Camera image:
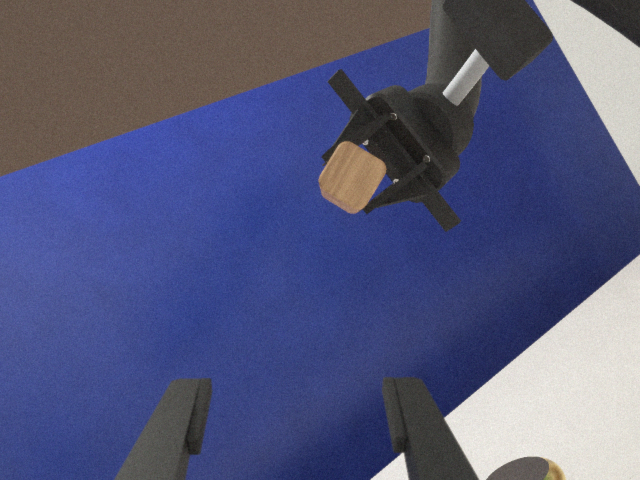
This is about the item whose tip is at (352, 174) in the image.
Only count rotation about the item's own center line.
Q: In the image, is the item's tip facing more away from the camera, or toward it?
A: toward

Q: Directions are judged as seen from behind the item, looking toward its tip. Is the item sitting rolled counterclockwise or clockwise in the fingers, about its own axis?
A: clockwise

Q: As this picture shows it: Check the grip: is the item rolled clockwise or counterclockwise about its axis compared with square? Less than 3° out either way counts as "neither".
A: counterclockwise

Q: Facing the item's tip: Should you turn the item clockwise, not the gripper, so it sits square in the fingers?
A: yes
